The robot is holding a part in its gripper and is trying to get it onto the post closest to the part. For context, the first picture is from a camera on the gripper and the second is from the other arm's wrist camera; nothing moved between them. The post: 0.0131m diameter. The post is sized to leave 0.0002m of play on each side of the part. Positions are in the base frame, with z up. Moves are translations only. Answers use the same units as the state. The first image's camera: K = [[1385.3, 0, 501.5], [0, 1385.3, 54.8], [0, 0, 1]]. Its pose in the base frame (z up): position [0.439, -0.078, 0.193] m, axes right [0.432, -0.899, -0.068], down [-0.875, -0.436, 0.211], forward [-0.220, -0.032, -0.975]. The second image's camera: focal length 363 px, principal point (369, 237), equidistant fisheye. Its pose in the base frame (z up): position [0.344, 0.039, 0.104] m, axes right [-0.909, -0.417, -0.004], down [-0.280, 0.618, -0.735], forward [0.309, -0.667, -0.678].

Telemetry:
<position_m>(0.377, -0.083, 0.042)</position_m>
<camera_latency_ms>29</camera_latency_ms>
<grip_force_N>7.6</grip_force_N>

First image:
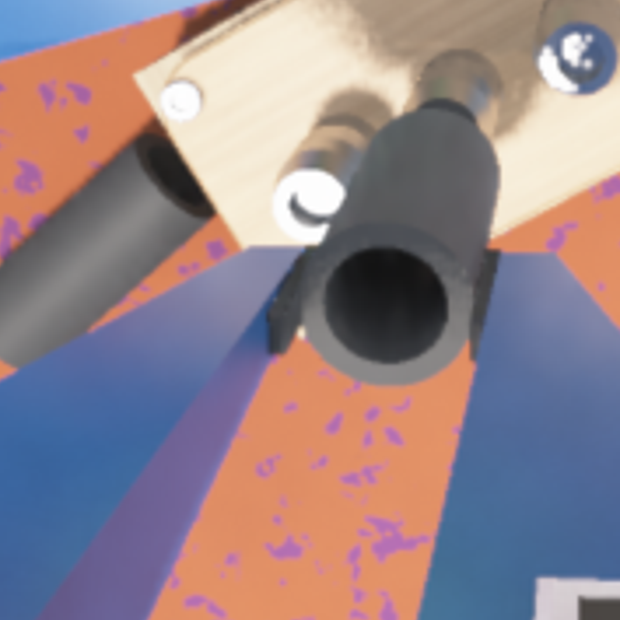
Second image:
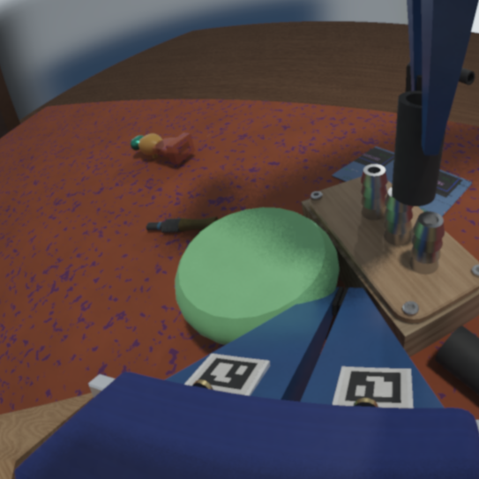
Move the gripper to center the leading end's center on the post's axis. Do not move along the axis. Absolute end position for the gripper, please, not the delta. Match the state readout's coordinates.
(0.383, -0.082, 0.042)
